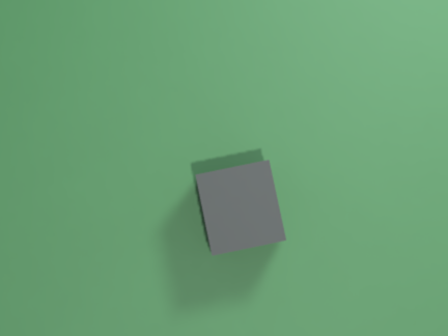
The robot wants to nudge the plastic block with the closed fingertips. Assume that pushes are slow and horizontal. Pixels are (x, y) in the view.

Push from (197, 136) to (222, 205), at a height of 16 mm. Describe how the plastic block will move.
It slides, and turns counterclockwise by about 45° (seen from above).
